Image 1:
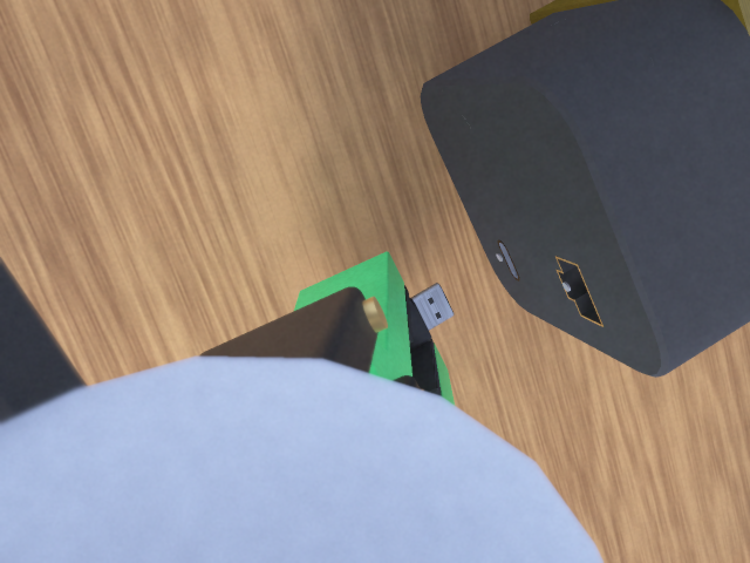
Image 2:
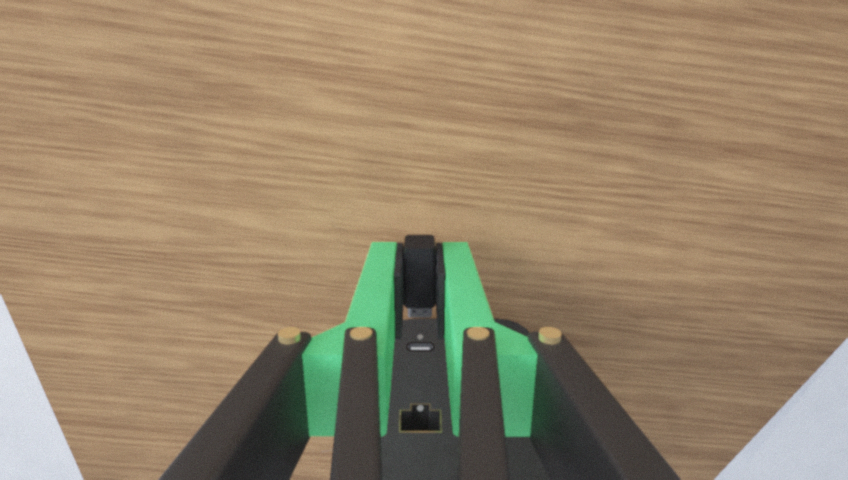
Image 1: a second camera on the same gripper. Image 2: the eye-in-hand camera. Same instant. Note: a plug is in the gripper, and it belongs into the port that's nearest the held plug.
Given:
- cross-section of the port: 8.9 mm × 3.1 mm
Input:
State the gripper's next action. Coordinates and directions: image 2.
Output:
It's lined up and straight, so push it straight in.
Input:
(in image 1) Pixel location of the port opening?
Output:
[508, 260]
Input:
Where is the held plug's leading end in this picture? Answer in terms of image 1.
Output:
[445, 298]
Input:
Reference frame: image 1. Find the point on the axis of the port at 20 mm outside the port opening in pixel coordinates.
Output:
[429, 307]
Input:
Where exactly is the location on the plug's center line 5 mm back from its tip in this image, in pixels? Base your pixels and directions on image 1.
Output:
[425, 310]
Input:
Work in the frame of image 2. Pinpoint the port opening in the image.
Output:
[420, 346]
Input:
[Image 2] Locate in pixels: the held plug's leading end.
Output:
[419, 315]
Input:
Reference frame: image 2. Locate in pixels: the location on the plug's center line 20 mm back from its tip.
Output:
[419, 271]
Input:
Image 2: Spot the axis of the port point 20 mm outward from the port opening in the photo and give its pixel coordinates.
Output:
[420, 306]
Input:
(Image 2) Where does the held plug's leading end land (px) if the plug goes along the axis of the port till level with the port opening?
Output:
[419, 347]
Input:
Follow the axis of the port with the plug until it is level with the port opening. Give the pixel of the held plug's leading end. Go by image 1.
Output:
[509, 261]
